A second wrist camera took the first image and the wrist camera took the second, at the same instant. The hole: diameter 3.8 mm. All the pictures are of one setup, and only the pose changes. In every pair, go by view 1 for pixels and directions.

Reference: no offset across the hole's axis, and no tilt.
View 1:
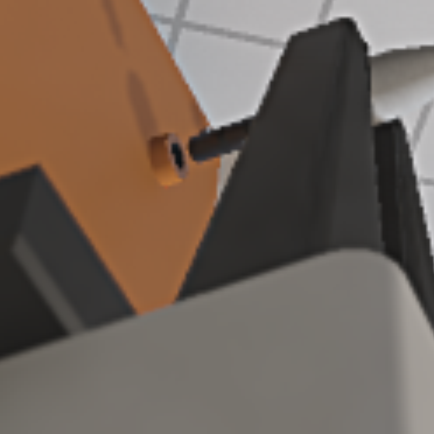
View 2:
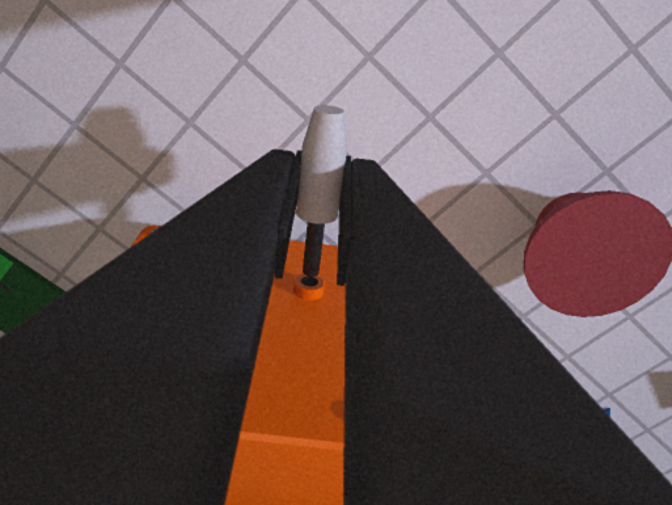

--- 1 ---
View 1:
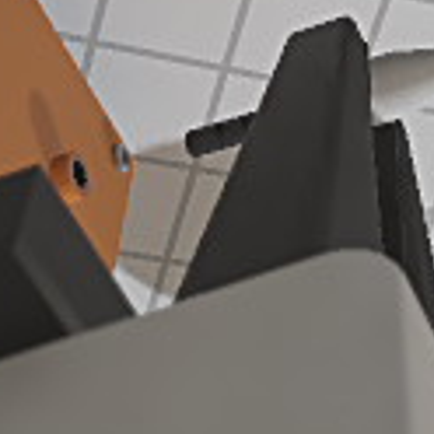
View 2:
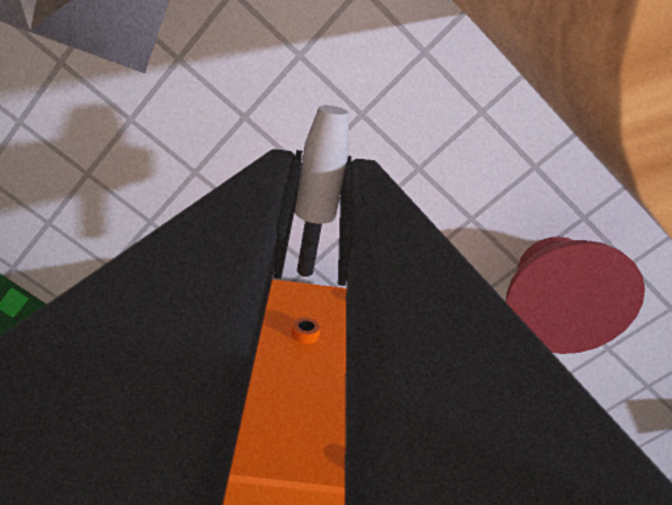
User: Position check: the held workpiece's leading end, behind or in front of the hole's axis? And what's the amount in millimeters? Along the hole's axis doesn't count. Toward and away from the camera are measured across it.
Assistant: 4.0 mm in front
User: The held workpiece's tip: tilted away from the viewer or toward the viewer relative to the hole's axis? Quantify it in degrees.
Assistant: 2° toward
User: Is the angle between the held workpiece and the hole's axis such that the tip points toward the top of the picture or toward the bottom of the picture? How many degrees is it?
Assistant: 2° up
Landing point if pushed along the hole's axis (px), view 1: [68, 185]
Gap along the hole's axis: 16.2 mm

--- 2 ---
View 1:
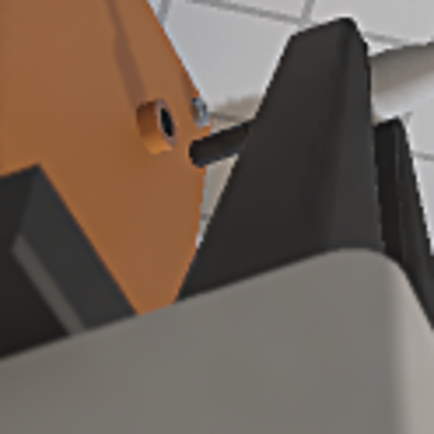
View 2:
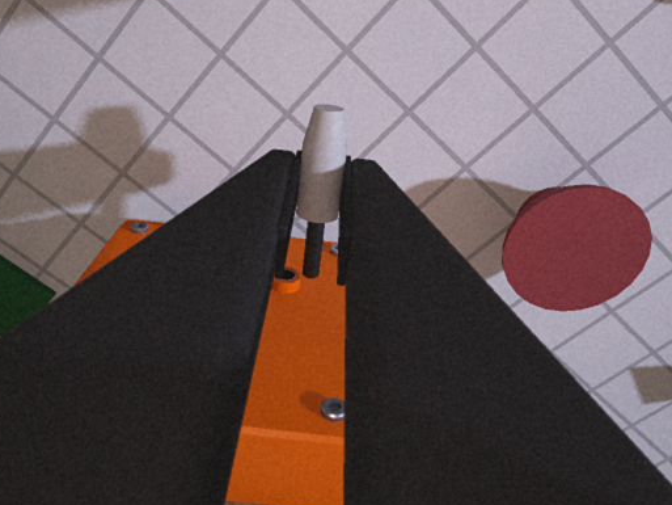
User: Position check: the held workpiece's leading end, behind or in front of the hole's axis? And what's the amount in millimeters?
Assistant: 1.9 mm behind
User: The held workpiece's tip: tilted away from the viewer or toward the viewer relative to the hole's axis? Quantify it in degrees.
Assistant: 2° toward
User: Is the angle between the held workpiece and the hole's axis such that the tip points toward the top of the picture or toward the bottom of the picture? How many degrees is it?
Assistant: 2° down
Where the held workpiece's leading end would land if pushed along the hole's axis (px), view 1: [182, 159]
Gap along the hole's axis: 1.3 mm
